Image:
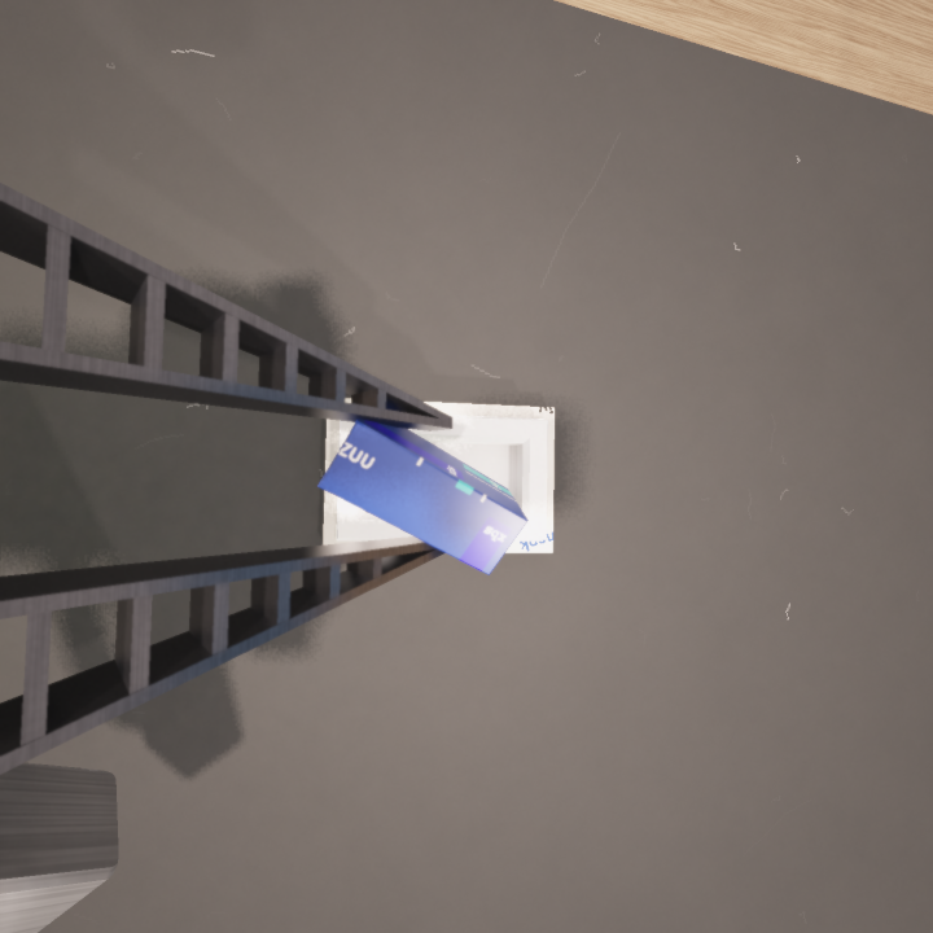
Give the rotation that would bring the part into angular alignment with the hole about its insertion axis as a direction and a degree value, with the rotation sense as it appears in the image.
anticlockwise 30 deg

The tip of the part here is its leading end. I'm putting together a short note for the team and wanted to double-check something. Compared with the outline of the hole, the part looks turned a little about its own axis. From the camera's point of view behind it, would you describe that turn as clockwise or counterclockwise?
Clockwise

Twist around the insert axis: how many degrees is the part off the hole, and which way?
30°, clockwise

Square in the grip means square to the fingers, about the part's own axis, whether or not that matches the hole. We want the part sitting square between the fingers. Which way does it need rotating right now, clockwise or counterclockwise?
It needs rotating counterclockwise, by 30°.

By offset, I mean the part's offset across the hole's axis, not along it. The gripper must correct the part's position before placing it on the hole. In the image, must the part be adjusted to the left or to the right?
To the right

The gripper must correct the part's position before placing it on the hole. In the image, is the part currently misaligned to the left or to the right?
To the left

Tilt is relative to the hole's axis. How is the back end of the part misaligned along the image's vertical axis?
Tilted down

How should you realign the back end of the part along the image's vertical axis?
Tilt it up

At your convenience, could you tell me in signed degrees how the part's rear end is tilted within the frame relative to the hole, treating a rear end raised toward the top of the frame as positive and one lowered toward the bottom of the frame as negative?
-19°

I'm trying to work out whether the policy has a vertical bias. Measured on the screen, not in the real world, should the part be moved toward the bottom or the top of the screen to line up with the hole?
Bottom

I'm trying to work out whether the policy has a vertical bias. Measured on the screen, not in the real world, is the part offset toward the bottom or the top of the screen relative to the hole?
Top

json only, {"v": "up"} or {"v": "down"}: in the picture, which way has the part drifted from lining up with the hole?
{"v": "up"}
